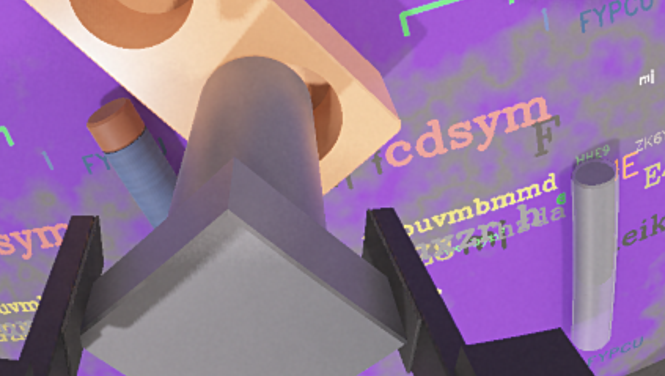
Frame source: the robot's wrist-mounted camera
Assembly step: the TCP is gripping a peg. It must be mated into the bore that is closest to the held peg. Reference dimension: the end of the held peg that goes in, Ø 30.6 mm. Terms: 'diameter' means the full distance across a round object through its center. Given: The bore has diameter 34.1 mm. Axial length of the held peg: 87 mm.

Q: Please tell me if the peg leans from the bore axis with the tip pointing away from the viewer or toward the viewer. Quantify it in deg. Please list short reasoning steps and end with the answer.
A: If it were straight, the peg would be seen about 26° from end-on
It's seen about 25° from end-on
Its back end leans 26 - 25 = 1° toward the viewer, so its tip points away from the viewer
Answer: away, 1°
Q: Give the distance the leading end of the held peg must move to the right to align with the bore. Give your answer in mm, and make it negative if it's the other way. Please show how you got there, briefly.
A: Tip at [255, 109], bore at [281, 121]
Gap along the axis ≈ 1.3 mm
Pushed straight in, it lands at [255, 107]
Its miss has a component of 25.9 px to the left
Scale that way ≈ 3.67 px/mm
Offset = 25.9 / 3.67 = 7.1 mm
Answer: +7.1
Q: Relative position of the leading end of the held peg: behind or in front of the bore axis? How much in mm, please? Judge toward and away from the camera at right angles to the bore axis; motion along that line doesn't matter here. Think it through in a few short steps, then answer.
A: Tip at [255, 109], bore at [281, 121]
Gap along the axis ≈ 1.3 mm
Pushed straight in, it lands at [255, 107]
Its miss has a component of 14.3 px toward the viewer
Scale that way ≈ 3.28 px/mm
Offset = 14.3 / 3.28 = 4.4 mm
Answer: in front, 4.4 mm
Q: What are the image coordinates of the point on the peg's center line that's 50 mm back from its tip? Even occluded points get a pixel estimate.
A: [247, 215]
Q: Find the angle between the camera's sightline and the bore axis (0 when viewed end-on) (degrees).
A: 27°
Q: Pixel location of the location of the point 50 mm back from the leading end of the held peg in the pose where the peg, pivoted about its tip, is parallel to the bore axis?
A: [250, 217]
